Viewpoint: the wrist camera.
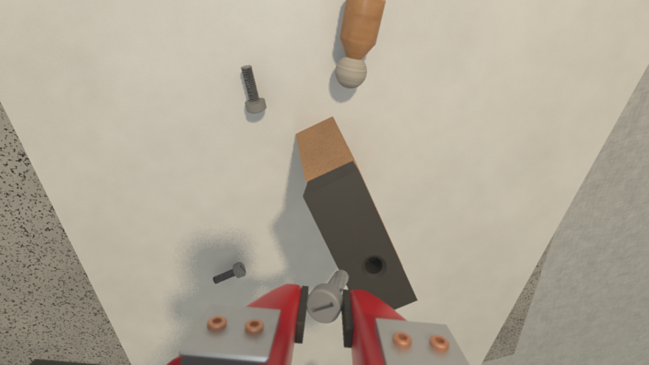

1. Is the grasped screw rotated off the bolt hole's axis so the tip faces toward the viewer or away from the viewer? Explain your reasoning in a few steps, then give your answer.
Tip at [341, 276]
20 mm back along its center line: [326, 301]
If it were straight, that would be at [343, 305]
The difference has a component of 6.1 px toward the viewer
At about 2.82 px/mm, that's 6.1 / 2.82 = 2.2 mm
Its rear end leans asin(2.2 / 20) = 6° that way, so its tip points away from the viewer
Answer: Away
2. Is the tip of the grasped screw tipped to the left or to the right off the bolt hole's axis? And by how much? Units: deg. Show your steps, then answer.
Tip at [341, 276]
20 mm back along its center line: [326, 301]
If it were straight, that would be at [343, 305]
The difference has a component of 16.8 px to the left
At about 3.06 px/mm, that's 16.8 / 3.06 = 5.5 mm
Its rear end leans asin(5.5 / 20) = 16° that way, so its tip points to the right
Answer: Right, 16°
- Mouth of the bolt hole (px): [374, 267]
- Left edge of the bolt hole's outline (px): [365, 268]
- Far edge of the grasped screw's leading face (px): [342, 284]
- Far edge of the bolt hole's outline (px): [375, 275]
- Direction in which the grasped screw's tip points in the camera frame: [0.30, -0.12, 0.94]
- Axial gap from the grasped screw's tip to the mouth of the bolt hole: 4.7 mm
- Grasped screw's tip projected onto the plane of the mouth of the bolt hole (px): [341, 271]
